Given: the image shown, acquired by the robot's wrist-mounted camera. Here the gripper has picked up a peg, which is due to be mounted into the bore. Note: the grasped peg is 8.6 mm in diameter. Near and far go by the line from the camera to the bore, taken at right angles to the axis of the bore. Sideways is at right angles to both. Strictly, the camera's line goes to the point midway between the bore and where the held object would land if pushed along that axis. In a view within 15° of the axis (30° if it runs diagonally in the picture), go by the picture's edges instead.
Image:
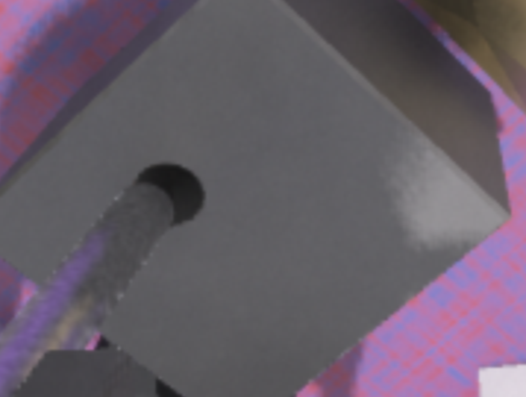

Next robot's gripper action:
Swing the peg's back end 5.5 degrees right and 3.0 degrees to the far side, pivoting on its tip. Move the peg 2 mm right and 2 mm to the near side. Then slide it straight in.
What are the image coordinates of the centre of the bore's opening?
(168, 195)
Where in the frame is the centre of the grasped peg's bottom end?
(144, 210)
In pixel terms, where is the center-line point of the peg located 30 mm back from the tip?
(49, 333)
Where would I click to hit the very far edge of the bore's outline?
(154, 222)
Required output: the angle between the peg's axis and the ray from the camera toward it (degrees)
32.9 degrees
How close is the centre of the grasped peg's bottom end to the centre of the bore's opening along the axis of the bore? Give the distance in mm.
2 mm
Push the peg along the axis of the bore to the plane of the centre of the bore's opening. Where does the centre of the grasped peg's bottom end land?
(149, 201)
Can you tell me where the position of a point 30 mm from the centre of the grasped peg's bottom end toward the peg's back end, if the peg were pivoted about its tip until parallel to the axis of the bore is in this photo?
(67, 354)
